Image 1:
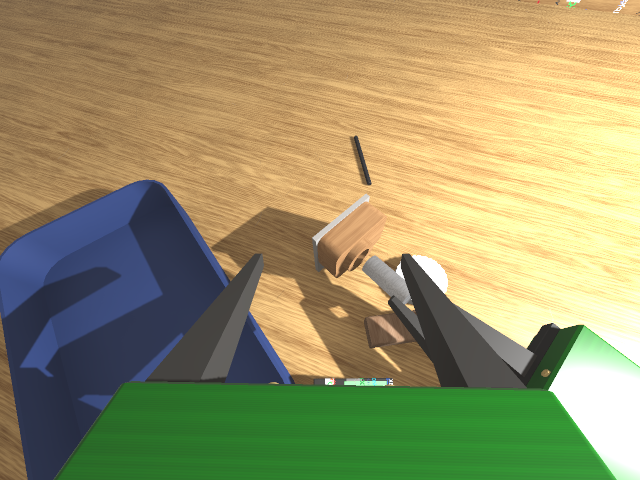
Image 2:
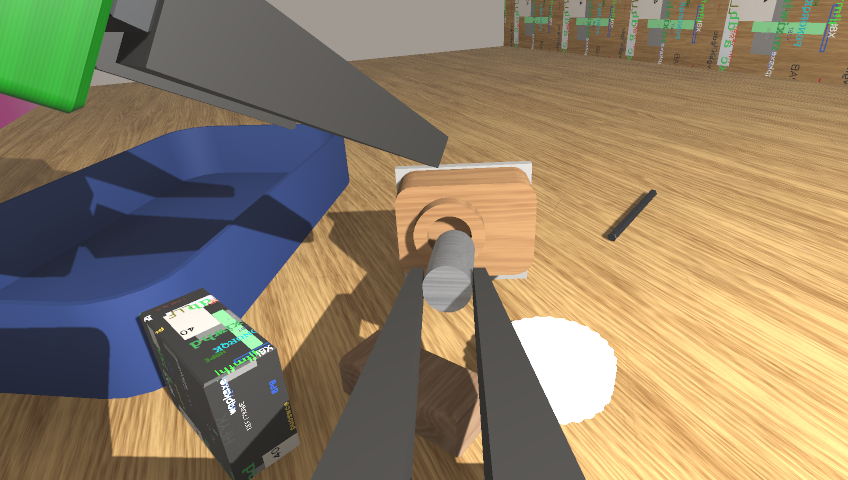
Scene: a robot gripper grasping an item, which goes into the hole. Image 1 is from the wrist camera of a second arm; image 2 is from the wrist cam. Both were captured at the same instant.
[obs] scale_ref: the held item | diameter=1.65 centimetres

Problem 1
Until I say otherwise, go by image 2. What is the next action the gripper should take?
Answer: Tilt the item's back end 4 degrees to the right and 9 degrees further from the camera, pivoting on its tip. Shift the item 1.8 mm to the left and 1.9 mm nearer to the camera. Then guide it straight in.
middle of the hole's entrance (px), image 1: (361, 257)
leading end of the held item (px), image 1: (369, 263)
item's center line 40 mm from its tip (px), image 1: (408, 297)
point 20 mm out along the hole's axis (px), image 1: (380, 274)
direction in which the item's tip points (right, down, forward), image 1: [-0.62, -0.59, 0.52]
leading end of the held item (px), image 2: (454, 249)
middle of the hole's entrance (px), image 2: (449, 236)
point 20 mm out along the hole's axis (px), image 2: (450, 259)
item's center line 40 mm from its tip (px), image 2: (447, 289)
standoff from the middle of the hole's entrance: 7.8 mm
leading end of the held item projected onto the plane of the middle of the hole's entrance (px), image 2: (454, 240)
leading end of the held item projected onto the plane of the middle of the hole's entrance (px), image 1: (362, 257)

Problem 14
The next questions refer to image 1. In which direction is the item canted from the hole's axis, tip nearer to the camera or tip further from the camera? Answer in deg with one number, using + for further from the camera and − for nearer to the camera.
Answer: 10

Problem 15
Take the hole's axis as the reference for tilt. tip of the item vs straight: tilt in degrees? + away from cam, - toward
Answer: +10°
